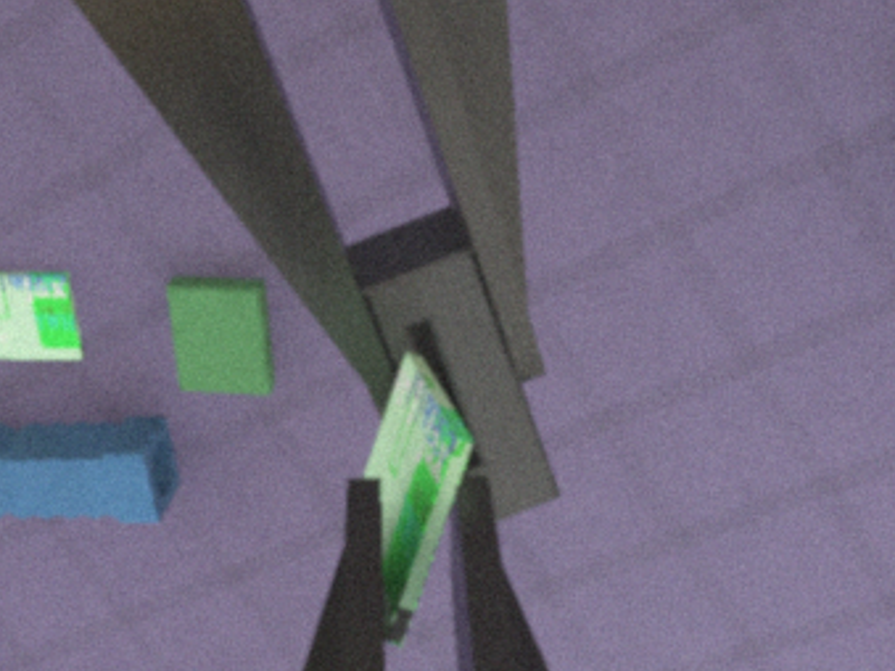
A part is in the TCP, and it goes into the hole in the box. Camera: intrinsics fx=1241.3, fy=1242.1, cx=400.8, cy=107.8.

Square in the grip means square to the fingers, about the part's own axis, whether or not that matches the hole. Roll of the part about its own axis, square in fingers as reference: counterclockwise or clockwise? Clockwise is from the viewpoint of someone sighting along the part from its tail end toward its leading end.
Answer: clockwise

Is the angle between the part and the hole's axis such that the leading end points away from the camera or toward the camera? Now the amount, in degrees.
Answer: 11° away

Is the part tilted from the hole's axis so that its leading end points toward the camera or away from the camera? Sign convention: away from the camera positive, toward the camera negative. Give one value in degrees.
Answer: 11

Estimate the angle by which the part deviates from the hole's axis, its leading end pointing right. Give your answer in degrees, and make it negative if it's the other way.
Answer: -4

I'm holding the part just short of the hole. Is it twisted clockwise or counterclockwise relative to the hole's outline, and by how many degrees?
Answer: Clockwise, 40 degrees.

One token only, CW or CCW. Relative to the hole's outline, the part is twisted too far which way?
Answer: CW

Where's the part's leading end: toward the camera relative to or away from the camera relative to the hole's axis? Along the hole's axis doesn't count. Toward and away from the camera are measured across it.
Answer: away

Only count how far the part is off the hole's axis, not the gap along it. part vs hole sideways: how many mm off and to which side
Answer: 9.6 mm, left

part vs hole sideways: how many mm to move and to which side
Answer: 9.6 mm, right

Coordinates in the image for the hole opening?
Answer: [447, 400]

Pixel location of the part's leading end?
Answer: [384, 437]

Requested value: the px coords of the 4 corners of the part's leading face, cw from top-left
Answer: [406, 351], [421, 356], [363, 522], [348, 519]

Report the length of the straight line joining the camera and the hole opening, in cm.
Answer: 17.4 cm

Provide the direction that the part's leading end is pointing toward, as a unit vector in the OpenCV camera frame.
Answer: [-0.17, -0.10, 0.98]

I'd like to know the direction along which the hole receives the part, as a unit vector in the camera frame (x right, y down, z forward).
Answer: [-0.16, -0.29, 0.94]

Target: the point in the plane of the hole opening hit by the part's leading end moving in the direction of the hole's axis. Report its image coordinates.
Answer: [382, 428]

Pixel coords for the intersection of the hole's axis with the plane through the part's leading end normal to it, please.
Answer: [450, 409]

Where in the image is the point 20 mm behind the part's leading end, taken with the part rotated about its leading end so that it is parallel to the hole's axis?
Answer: [409, 528]
